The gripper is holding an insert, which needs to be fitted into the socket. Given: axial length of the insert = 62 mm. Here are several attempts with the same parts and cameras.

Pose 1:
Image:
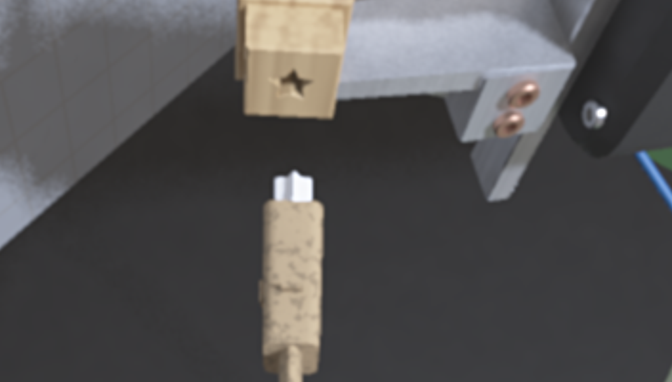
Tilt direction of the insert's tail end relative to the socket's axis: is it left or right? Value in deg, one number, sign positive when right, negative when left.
-1
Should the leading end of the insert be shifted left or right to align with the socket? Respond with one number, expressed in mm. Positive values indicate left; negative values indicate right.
0.2
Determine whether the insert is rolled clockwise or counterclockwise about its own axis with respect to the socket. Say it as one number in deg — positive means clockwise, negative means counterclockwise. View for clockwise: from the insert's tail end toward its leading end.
-4
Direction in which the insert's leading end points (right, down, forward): [0.01, -0.95, 0.33]

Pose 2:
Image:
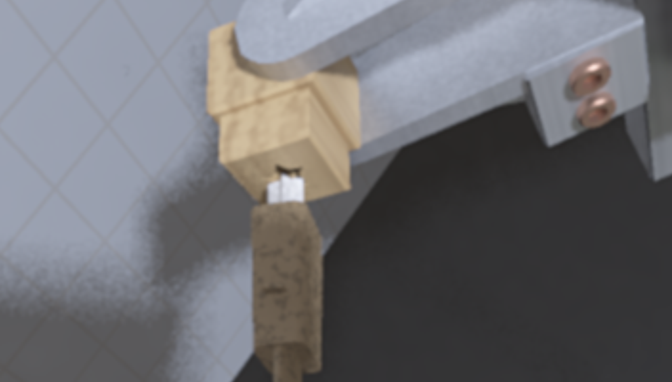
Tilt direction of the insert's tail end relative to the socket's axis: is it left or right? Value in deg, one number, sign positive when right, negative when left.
0
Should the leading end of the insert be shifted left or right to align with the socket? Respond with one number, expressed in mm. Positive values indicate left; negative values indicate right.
0.1
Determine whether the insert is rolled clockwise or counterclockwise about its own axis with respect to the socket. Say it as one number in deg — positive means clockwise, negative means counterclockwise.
11
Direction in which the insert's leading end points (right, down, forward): [-0.01, -0.94, 0.34]

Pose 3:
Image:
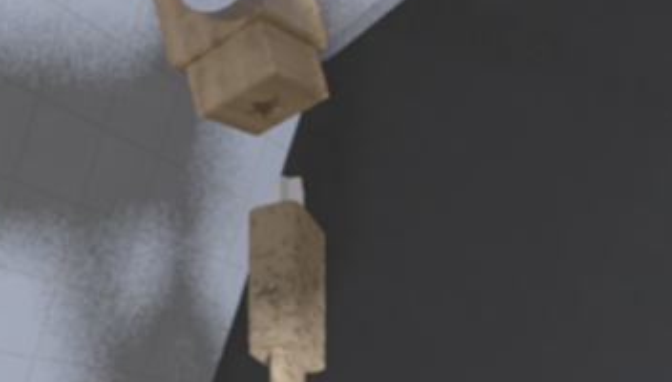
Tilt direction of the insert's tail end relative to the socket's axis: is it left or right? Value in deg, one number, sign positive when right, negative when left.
-13
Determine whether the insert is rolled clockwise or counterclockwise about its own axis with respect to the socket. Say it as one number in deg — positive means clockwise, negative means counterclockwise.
12
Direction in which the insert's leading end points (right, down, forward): [-0.01, -0.94, 0.34]

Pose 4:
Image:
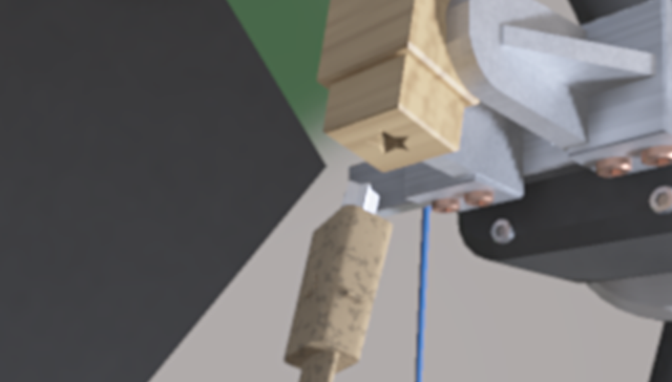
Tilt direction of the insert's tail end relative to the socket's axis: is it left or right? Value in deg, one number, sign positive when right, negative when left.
-4
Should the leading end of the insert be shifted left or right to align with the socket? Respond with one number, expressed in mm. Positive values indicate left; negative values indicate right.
-3.2
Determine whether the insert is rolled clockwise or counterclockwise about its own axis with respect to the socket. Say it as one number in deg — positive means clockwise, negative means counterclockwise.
-20
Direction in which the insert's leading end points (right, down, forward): [0.23, -0.91, 0.34]

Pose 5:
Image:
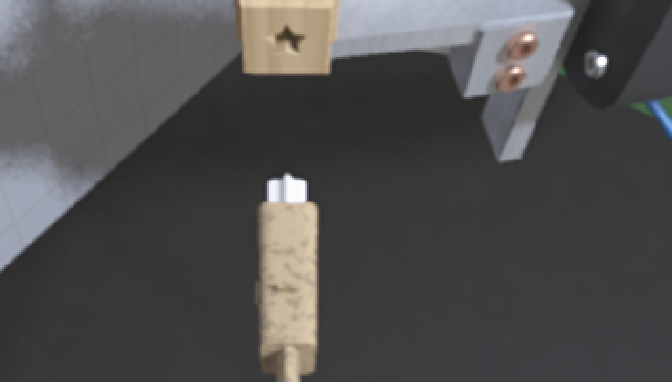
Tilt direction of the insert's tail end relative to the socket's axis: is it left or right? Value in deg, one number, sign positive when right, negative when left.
0
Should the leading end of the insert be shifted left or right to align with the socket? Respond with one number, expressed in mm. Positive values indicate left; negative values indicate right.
0.0
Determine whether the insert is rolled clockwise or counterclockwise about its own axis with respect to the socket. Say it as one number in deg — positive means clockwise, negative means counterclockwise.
0
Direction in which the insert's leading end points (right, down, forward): [-0.01, -0.94, 0.34]

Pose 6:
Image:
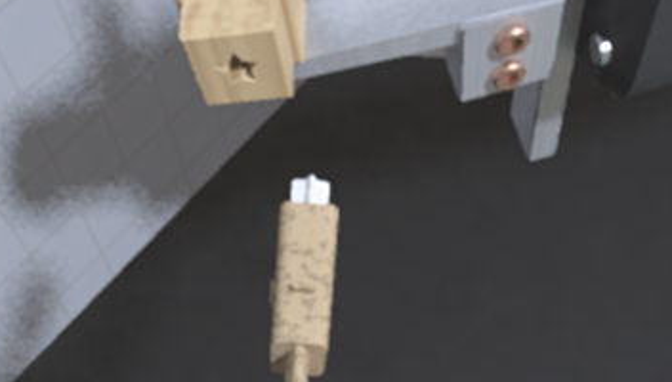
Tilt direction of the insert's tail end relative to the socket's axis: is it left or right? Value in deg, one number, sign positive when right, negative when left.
-3
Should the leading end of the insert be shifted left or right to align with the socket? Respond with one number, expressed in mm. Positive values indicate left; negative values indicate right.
11.4
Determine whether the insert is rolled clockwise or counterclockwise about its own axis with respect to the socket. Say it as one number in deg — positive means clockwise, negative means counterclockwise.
12
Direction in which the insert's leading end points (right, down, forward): [0.07, -0.94, 0.34]

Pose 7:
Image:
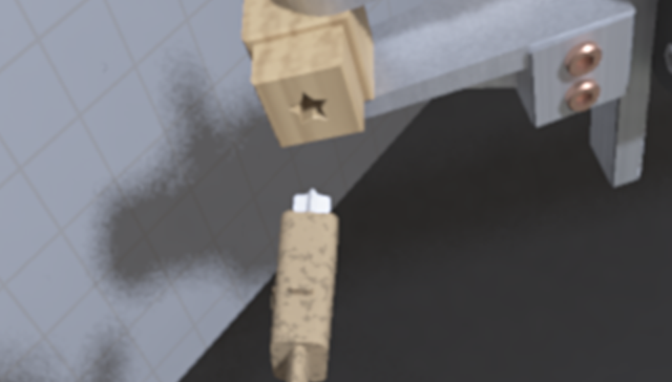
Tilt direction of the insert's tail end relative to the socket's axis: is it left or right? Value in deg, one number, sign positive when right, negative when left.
-3
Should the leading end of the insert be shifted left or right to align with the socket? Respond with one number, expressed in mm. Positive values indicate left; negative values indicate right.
0.8
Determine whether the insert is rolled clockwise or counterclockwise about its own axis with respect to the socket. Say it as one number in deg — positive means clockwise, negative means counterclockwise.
16
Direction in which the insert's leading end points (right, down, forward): [0.07, -0.90, 0.44]

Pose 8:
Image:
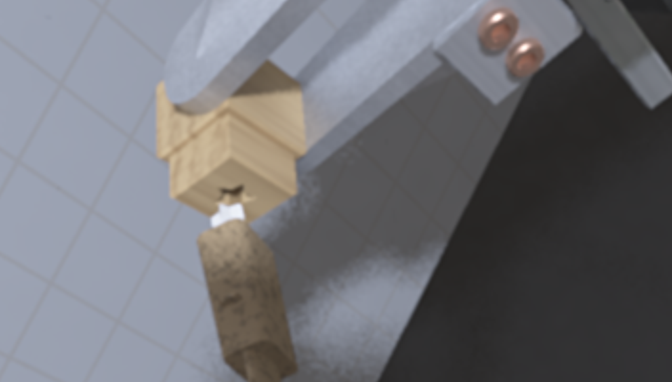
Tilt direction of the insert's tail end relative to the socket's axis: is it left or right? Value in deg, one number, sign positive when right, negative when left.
8
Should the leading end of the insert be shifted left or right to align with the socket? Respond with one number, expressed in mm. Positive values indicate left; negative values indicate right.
-1.0
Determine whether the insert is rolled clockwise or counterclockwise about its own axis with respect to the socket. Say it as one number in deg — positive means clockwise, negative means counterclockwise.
19
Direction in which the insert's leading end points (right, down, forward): [-0.21, -0.85, 0.48]
